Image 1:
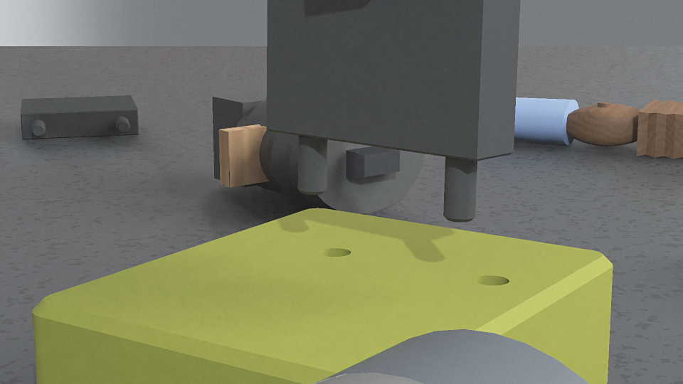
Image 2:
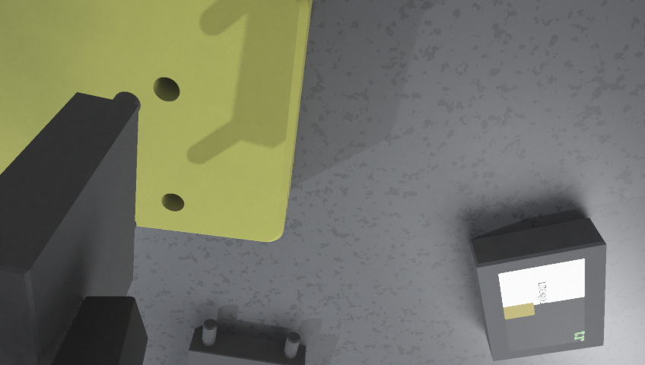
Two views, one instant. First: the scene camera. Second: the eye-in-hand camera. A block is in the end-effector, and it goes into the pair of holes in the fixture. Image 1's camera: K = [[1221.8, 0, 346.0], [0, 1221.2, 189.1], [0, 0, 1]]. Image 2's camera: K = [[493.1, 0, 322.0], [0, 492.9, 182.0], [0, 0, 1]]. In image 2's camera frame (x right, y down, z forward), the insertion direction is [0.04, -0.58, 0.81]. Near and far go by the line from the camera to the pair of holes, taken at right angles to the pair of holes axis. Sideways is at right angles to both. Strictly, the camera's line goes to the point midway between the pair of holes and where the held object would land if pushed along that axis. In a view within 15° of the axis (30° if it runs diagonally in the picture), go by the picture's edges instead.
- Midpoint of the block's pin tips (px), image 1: [382, 205]
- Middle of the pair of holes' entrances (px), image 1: [410, 265]
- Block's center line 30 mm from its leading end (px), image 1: [386, 23]
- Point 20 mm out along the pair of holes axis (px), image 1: [411, 150]
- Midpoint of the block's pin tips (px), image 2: [127, 166]
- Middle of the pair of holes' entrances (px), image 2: [169, 150]
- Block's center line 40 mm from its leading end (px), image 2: [39, 319]
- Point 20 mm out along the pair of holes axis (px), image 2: [141, 202]
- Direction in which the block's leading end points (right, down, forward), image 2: [0.00, -0.58, 0.81]
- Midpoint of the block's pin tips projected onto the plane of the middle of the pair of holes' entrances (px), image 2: [144, 139]
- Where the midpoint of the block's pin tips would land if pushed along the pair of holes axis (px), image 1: [381, 271]

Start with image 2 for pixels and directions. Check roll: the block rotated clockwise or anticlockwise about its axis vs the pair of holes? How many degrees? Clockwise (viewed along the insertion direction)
Clockwise, 6°

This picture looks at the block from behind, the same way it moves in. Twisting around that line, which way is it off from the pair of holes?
Clockwise.

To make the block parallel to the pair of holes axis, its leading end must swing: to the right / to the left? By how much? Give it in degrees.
Right, 2°

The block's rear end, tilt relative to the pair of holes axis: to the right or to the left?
Right

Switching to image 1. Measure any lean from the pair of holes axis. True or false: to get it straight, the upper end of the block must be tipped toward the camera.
True

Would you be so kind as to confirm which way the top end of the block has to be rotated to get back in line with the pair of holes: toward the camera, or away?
Toward
